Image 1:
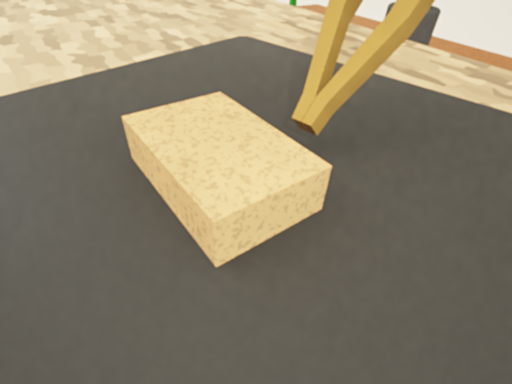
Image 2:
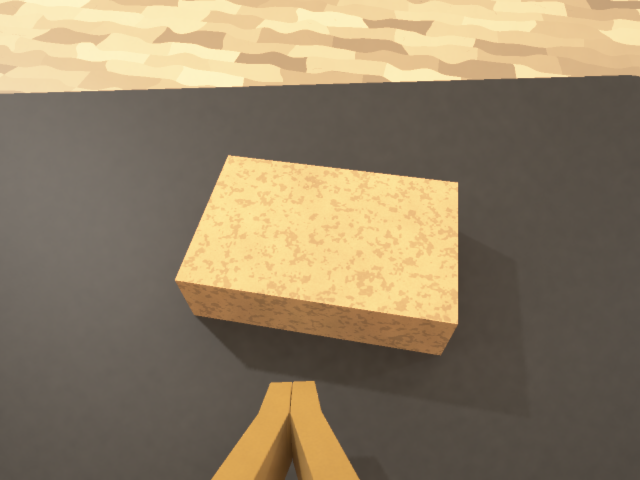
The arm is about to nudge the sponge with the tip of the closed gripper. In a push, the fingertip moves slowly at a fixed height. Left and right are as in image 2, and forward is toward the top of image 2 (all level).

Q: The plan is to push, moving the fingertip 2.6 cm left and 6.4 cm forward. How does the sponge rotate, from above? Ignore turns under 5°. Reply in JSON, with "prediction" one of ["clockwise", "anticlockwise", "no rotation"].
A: {"prediction": "clockwise"}
